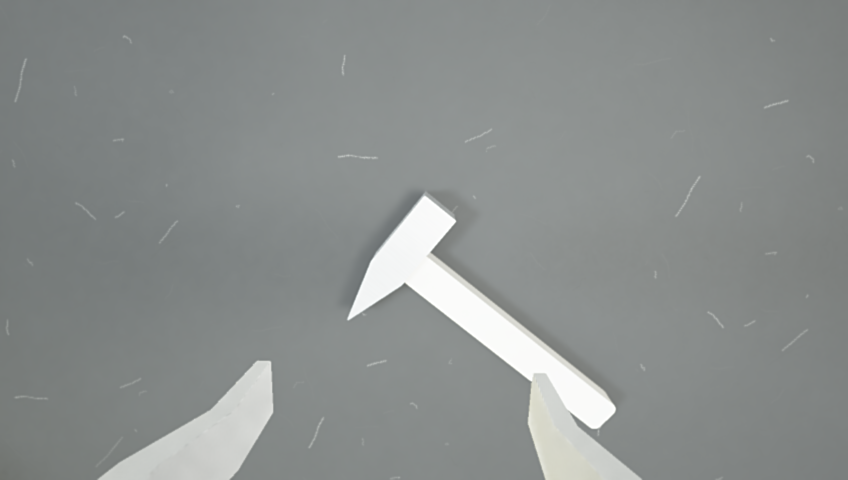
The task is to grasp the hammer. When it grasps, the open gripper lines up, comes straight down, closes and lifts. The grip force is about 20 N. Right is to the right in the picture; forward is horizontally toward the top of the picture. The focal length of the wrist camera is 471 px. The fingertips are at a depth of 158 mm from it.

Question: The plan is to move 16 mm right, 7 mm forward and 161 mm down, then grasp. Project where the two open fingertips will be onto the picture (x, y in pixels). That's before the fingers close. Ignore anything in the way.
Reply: (378, 251) and (509, 256)

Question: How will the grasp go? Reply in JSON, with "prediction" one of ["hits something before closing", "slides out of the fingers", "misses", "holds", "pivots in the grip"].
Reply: {"prediction": "hits something before closing"}

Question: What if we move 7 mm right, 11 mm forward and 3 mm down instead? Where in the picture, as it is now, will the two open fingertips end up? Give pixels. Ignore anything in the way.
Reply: (292, 352) and (550, 363)

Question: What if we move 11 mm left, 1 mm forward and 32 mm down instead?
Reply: (272, 342) and (488, 351)
